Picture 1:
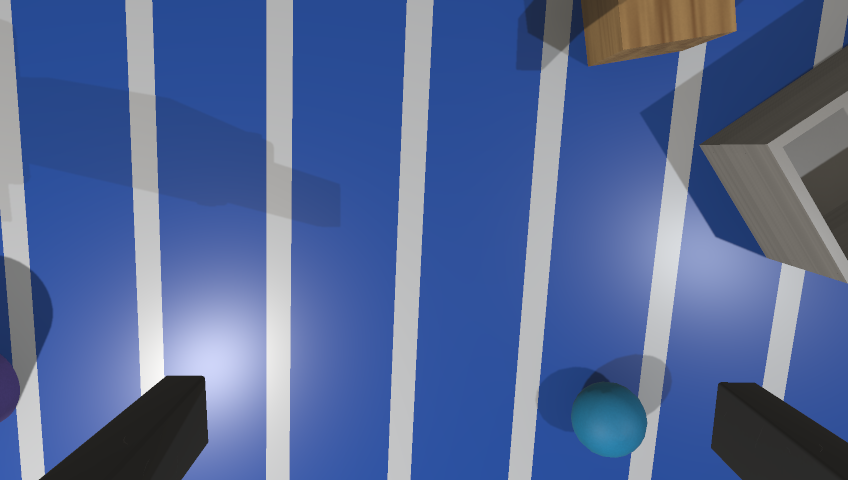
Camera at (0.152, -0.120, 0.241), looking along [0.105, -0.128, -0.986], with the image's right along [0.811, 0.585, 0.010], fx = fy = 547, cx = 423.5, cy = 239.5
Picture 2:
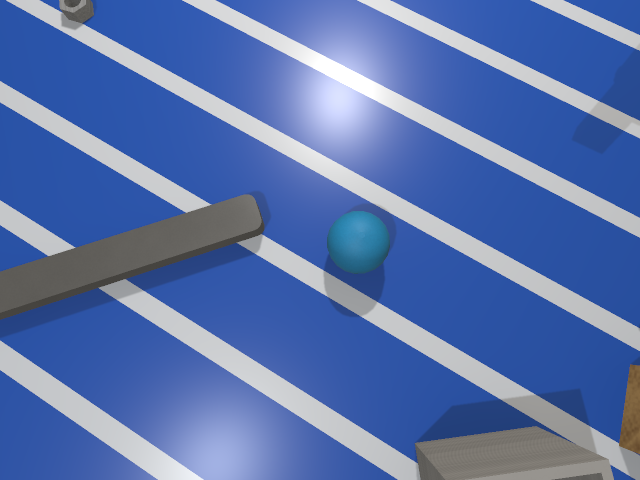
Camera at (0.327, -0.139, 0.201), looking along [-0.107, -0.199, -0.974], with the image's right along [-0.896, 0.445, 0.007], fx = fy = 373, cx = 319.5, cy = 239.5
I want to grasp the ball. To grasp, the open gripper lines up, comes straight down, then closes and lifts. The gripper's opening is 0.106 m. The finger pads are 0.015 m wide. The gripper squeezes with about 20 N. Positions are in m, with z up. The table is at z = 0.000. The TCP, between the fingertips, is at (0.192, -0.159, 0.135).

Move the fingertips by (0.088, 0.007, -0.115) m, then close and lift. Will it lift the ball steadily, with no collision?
No
